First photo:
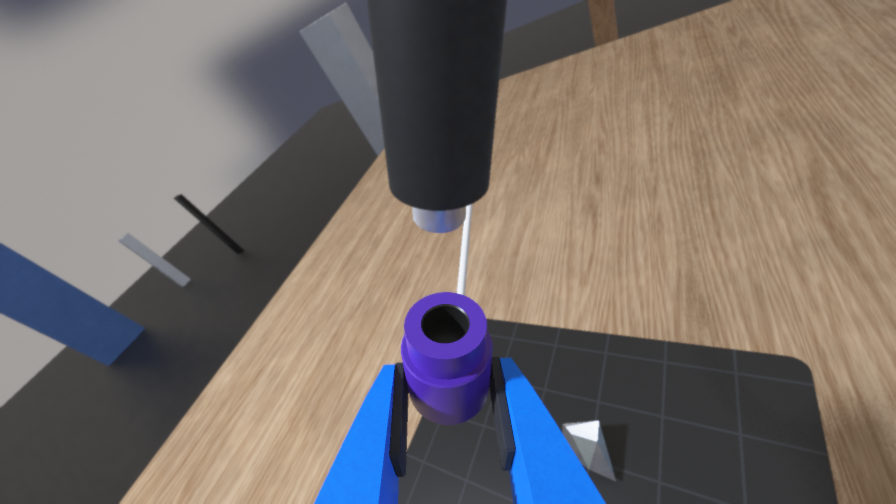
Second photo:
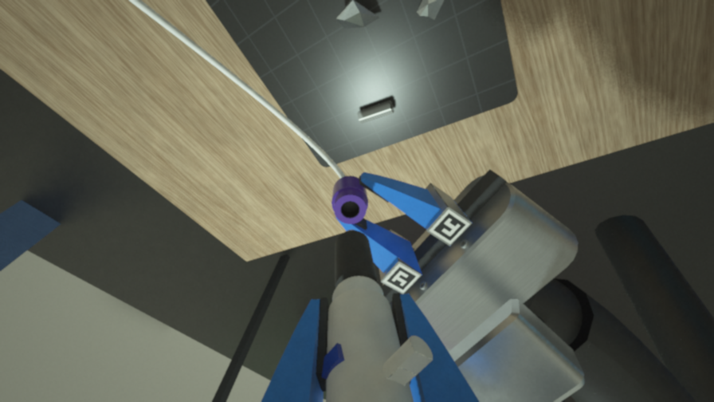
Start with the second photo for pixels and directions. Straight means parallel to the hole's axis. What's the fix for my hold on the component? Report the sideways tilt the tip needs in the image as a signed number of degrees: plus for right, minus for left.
2.2°
